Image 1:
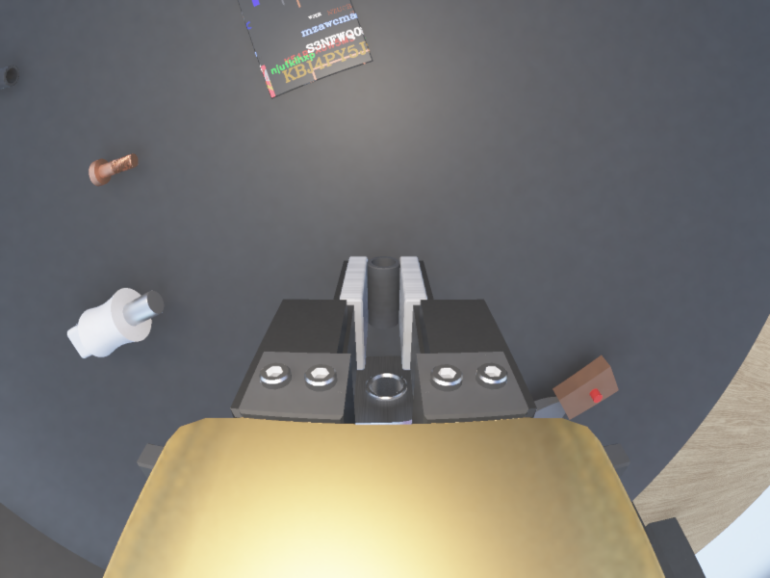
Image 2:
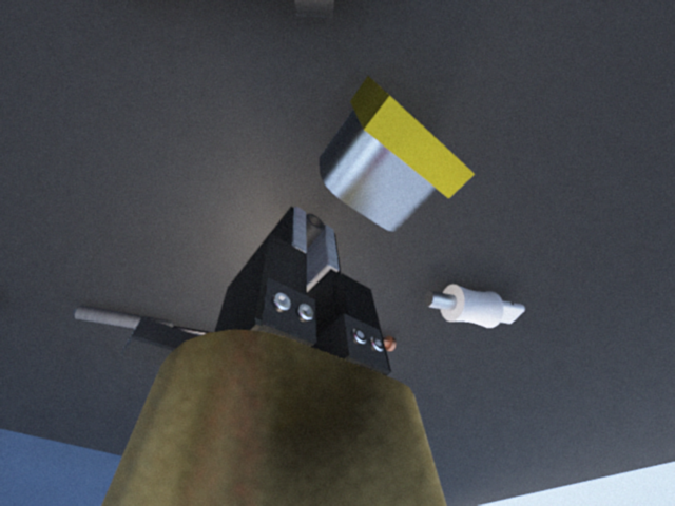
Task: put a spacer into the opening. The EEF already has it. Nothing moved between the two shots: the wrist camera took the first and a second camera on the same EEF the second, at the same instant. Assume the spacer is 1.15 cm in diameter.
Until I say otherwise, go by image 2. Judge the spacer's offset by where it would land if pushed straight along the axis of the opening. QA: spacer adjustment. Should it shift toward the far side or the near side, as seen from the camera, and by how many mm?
Near side, 6.1 mm
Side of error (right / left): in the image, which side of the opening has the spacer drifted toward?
Left
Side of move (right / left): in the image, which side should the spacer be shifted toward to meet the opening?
Right
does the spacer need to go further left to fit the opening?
no
